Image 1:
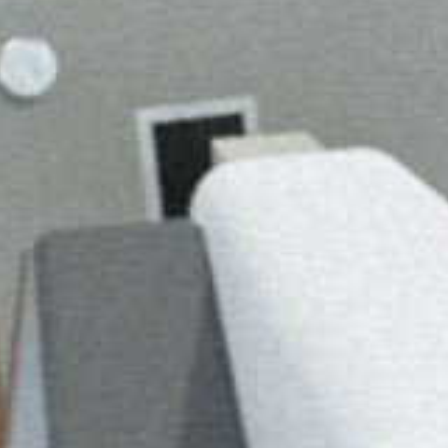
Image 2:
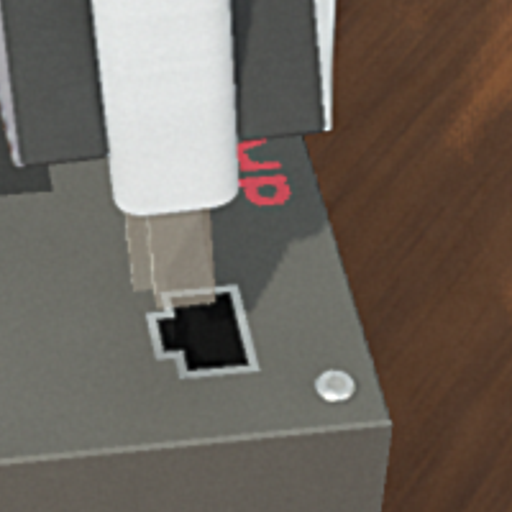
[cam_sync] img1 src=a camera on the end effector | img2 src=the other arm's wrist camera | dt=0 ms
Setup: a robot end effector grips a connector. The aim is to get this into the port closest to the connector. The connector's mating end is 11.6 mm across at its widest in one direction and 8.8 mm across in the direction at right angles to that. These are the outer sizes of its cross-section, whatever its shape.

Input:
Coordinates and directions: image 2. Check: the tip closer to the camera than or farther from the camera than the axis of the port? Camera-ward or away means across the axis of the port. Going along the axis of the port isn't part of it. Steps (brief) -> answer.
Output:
Tip at (180, 272), port at (209, 331)
Gap along the axis ≈ 9.8 mm
Pushed straight in, it lands at (177, 333)
Its miss has a component of 3.8 px closer to the camera
Scale that way ≈ 6.13 px/mm
Offset = 3.8 / 6.13 = 0.6 mm
Final answer: closer
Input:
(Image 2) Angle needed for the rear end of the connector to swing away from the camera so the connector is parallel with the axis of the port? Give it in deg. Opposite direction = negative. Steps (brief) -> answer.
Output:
Tip at (180, 272)
30 mm back along its center line: (163, 58)
If it were straight, that would be at (188, 61)
The difference has a component of 2.9 px farther from the camera
At about 6.05 px/mm, that's 2.9 / 6.05 = 0.5 mm
Its rear end leans asin(0.5 / 30) = 1° that way, so its tip points closer to the camera
Final answer: -1
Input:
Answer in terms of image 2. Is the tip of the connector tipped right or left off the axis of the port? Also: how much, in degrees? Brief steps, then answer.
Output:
Tip at (180, 272)
30 mm back along its center line: (163, 58)
If it were straight, that would be at (188, 61)
The difference has a component of 25.1 px left
At about 9.66 px/mm, that's 25.1 / 9.66 = 2.6 mm
Its rear end leans asin(2.6 / 30) = 5° that way, so its tip points right
Final answer: 5° right
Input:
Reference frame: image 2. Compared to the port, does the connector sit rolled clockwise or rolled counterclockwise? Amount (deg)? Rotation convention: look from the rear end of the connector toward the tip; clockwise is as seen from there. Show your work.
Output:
Across its tip, its midline runs from (141, 276) to (219, 267)
Matched to the port, that would run from (141, 278) to (218, 266)
So it's rolled about 3° clockwise
Final answer: 3° clockwise
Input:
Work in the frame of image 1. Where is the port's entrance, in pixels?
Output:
(205, 193)
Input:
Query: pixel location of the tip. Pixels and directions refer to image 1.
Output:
(262, 216)
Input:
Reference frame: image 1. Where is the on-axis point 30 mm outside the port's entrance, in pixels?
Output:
(227, 296)
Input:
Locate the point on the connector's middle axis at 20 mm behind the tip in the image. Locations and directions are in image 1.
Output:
(319, 296)
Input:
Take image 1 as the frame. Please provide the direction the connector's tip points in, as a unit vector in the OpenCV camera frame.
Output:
[-0.01, -0.08, 1.00]
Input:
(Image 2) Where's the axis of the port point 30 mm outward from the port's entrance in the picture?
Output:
(219, 132)
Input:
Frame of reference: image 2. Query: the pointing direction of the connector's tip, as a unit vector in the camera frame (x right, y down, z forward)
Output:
[0.06, 0.72, 0.69]
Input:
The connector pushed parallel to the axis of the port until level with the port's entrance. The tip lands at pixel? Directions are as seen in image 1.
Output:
(252, 189)
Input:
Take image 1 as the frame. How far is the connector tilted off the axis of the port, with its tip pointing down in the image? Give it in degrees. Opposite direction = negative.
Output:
-1
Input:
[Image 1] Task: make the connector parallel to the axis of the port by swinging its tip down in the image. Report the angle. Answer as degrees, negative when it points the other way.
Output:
1
